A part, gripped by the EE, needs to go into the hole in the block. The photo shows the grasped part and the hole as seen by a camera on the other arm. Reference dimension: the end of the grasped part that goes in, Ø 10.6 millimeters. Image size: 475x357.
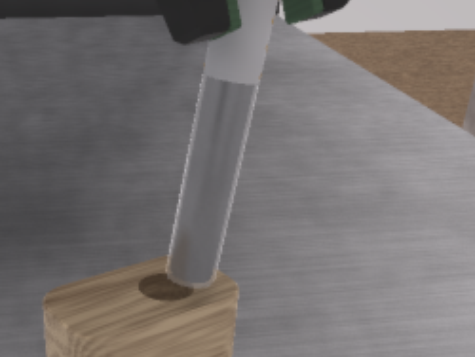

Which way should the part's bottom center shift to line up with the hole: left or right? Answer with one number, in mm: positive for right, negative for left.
-5
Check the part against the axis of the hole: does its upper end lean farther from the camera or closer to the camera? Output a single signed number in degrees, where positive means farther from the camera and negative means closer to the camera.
5.5
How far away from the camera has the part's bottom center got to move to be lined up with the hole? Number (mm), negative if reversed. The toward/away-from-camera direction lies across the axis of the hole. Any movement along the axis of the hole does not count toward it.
2
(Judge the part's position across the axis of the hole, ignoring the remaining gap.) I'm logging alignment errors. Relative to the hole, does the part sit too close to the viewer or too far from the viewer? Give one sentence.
It sits too close to the viewer.
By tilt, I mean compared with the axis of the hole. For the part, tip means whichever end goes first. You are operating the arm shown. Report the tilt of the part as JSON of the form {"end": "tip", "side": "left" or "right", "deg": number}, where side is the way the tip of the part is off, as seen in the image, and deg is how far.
{"end": "tip", "side": "left", "deg": 7.8}
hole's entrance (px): (166, 286)
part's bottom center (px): (189, 278)
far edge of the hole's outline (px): (167, 273)
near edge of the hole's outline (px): (165, 301)
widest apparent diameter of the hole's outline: 56 px
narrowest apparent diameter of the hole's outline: 28 px
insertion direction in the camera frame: [-0.02, 0.82, 0.57]
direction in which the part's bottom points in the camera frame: [-0.16, 0.86, 0.48]
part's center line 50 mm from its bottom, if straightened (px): (204, 25)
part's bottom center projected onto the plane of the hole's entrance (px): (188, 292)
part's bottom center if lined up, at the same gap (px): (166, 272)
